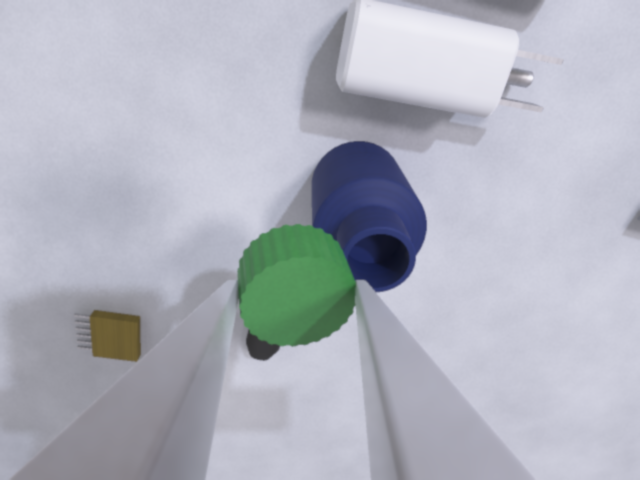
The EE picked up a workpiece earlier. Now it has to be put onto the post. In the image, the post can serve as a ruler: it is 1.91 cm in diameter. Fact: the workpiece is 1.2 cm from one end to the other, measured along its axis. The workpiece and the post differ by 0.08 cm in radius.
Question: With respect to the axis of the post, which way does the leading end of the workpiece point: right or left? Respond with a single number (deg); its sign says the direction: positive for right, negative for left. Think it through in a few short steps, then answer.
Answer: Leading end at x=292, y=269
10 mm back along its center line: x=298, y=298
If it were straight, that would be at x=290, y=295
The difference has a component of 7.2 px right
At about 4.79 px/mm, that's 7.2 / 4.79 = 1.5 mm
Its tail end leans asin(1.5 / 10) = 9° that way, so its leading end points left
=> -9

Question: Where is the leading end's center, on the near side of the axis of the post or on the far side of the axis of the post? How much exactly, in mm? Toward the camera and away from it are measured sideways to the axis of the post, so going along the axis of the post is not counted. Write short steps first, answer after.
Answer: Leading end at x=292, y=269, post at x=378, y=261
Gap along the axis ≈ 8.5 mm
Pushed straight on, it lands at x=293, y=251
Its miss has a component of 19.9 px to the near side
Scale that way ≈ 3.49 px/mm
Offset = 19.9 / 3.49 = 5.7 mm
=> Near side, 5.7 mm

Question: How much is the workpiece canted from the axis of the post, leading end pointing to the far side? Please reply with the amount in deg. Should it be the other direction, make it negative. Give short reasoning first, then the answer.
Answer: Leading end at x=292, y=269
10 mm back along its center line: x=298, y=298
If it were straight, that would be at x=290, y=295
The difference has a component of 5.0 px to the far side
At about 3.97 px/mm, that's 5.0 / 3.97 = 1.3 mm
Its tail end leans asin(1.3 / 10) = 7° that way, so its leading end points to the near side
=> -7

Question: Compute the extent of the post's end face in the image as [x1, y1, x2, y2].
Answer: [340, 227, 416, 293]

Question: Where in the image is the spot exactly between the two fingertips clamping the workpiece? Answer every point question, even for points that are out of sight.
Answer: x=296, y=287

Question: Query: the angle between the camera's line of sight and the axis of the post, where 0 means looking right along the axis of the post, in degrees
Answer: 32°

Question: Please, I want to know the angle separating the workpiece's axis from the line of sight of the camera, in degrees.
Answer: 38°
